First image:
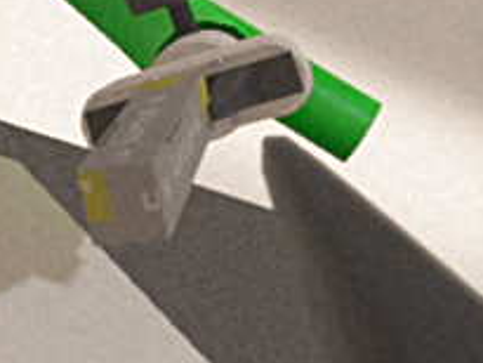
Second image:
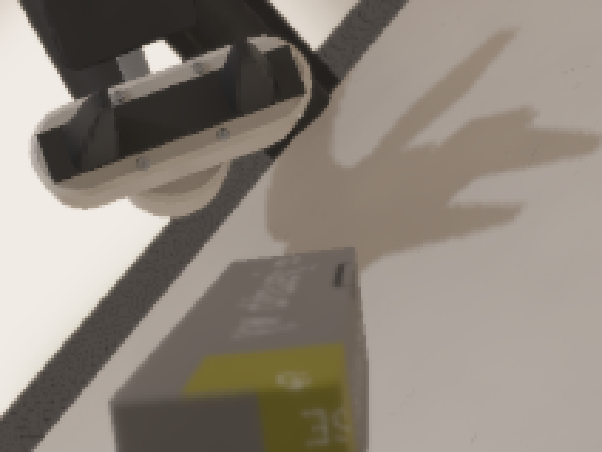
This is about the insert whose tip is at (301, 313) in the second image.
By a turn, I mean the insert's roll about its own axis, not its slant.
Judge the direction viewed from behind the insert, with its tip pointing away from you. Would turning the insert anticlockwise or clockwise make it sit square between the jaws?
clockwise
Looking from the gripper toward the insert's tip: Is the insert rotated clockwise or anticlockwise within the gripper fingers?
anticlockwise
